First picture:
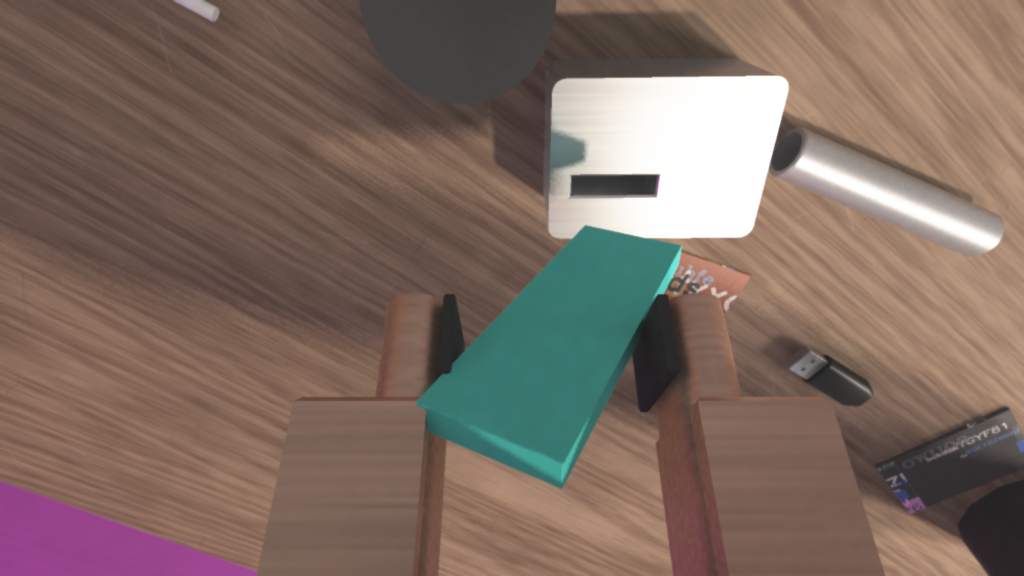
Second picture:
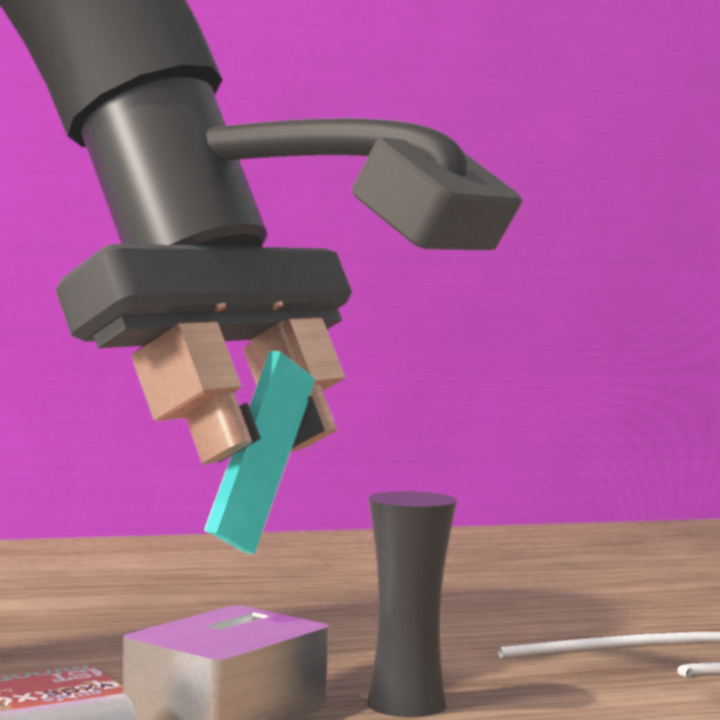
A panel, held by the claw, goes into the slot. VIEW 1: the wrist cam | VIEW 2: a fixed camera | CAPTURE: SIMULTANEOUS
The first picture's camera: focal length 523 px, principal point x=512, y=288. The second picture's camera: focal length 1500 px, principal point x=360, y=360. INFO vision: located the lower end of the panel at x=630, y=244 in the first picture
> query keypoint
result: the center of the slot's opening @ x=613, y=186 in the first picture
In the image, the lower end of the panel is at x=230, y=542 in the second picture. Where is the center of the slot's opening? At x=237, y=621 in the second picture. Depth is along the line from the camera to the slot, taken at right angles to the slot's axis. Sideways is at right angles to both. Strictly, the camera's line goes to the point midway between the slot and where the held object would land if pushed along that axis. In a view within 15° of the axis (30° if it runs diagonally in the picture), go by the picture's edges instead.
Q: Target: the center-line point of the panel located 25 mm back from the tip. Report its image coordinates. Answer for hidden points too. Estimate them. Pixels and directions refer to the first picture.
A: x=597, y=289
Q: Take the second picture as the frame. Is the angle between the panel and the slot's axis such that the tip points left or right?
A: left
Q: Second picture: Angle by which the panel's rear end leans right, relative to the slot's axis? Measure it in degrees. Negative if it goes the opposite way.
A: 18
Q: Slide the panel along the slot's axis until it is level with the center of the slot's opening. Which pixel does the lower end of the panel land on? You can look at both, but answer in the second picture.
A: x=228, y=619
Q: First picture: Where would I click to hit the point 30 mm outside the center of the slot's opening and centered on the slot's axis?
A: x=633, y=229
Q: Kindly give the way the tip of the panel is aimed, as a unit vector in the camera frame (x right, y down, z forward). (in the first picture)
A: [0.46, -0.47, 0.75]
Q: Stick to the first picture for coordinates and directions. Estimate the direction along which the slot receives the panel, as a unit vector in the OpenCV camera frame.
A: [0.00, -0.53, 0.85]
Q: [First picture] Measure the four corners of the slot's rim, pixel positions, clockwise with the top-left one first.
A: x=571, y=176, x=658, y=175, x=655, y=195, x=570, y=196
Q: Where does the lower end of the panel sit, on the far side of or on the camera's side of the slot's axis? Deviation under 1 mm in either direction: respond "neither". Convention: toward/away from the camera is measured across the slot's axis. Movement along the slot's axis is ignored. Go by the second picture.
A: far side
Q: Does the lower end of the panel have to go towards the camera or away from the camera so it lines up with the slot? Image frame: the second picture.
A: towards
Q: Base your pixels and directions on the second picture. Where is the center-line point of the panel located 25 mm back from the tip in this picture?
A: x=251, y=481
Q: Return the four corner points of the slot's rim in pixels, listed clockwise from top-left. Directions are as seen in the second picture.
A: x=207, y=626, x=252, y=613, x=265, y=616, x=220, y=629
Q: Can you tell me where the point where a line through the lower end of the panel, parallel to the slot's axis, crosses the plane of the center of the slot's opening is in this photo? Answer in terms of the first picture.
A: x=612, y=200
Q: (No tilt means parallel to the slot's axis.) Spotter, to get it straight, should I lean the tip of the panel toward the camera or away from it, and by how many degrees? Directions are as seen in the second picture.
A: Away from the camera, 21°
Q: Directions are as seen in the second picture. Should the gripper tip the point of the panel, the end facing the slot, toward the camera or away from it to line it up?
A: Away from it
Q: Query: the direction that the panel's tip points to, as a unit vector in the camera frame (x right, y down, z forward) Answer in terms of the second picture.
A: [-0.31, 0.90, -0.30]
